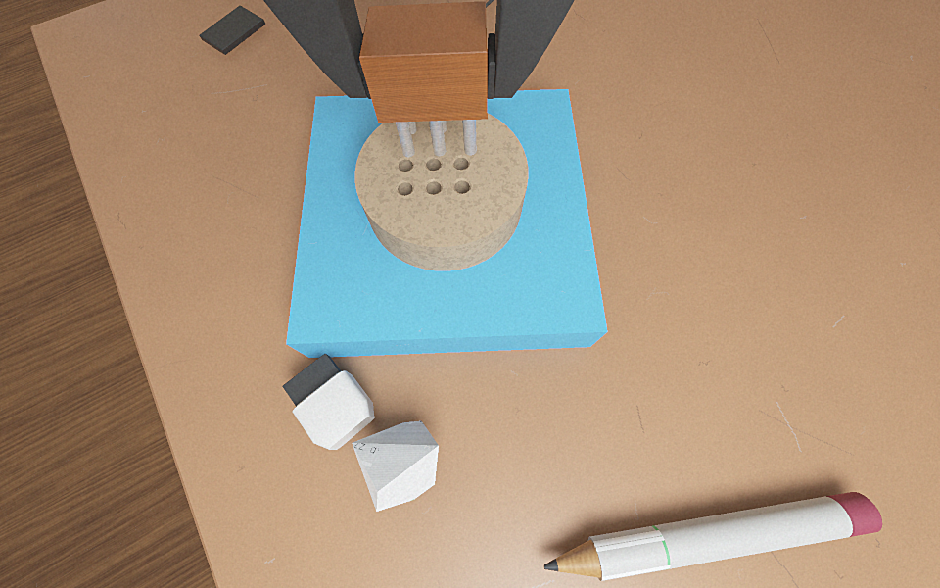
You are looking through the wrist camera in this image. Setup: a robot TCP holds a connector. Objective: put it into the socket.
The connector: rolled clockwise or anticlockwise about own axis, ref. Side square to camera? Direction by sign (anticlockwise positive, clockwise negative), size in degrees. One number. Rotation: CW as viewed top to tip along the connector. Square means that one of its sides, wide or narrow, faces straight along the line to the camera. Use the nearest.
-8

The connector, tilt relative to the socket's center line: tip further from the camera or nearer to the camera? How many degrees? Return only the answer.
Nearer, 6 deg

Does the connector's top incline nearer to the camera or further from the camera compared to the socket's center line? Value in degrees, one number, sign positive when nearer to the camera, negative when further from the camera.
-6

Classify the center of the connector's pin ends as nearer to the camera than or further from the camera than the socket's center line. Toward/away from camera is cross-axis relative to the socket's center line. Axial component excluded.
Further

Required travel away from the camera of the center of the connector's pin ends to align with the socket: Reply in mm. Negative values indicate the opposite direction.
-4.5

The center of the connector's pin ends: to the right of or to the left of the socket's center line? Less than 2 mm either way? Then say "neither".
Right

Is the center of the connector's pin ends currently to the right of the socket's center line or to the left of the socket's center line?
Right

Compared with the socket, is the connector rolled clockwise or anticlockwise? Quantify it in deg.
Clockwise, 2 deg
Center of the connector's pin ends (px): (440, 140)
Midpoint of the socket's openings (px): (433, 174)
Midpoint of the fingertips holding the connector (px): (431, 85)
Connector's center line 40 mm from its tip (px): (426, 39)
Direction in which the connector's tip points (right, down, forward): [0.04, 0.44, 0.90]
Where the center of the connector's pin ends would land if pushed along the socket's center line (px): (442, 165)
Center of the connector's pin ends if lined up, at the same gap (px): (430, 150)
